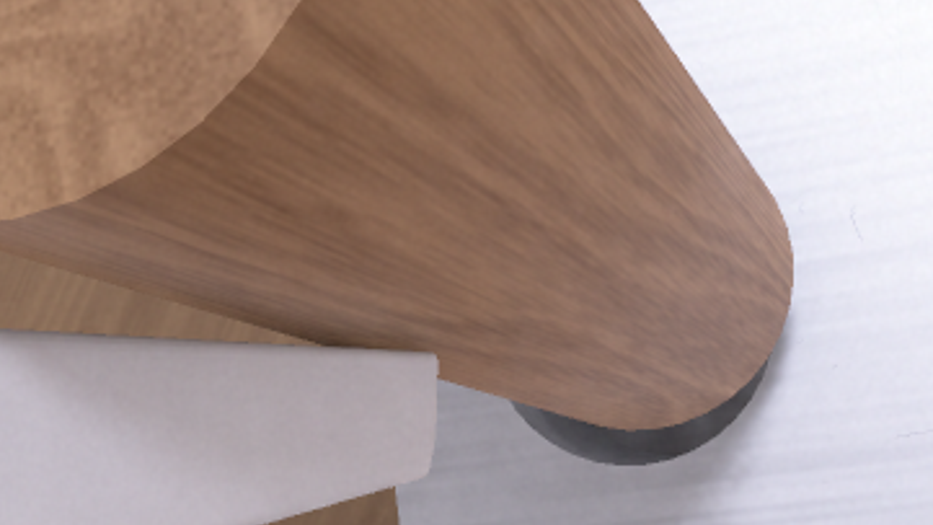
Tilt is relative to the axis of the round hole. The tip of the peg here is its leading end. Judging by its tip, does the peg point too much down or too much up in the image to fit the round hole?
down

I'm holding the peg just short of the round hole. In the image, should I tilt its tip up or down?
Up

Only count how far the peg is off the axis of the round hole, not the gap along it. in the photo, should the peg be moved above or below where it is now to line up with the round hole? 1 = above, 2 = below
2

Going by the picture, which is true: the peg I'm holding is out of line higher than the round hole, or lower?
higher

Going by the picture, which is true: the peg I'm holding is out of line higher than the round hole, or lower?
higher

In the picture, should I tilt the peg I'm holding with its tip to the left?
Yes

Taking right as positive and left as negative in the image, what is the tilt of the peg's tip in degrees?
2°

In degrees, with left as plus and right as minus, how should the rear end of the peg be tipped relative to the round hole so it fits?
-2°

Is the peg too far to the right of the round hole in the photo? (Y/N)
Y

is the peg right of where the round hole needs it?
yes
